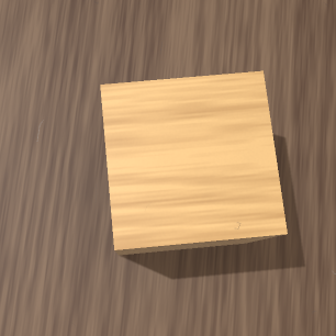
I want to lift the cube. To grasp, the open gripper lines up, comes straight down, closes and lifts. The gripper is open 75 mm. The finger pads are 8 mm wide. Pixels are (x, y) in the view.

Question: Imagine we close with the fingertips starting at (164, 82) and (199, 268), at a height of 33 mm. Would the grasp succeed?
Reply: Yes.
